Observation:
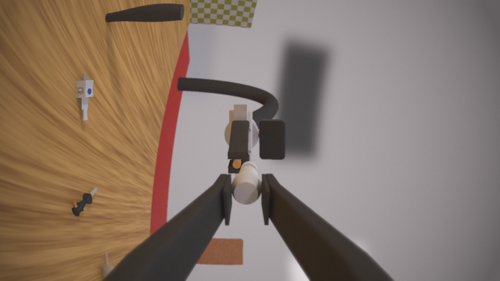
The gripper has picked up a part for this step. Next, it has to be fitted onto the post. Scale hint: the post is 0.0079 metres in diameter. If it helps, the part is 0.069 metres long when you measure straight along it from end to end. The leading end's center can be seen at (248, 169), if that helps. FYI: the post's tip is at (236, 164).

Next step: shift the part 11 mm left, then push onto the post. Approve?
Not yet. Swing the part's back end 3° right and 8° to the far side, pivoting on its leading end. Then make that move, and push it straight on.

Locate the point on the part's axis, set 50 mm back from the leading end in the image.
(247, 184)

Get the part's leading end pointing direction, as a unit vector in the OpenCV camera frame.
[0.03, -0.08, 1.00]

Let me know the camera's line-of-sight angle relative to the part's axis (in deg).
12°

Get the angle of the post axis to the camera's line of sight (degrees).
18°

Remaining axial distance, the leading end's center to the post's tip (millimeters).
Unclear from this far: about 2 to 22 mm. A closer look would help.

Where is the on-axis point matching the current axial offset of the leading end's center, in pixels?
(236, 168)

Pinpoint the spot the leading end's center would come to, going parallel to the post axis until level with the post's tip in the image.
(248, 165)
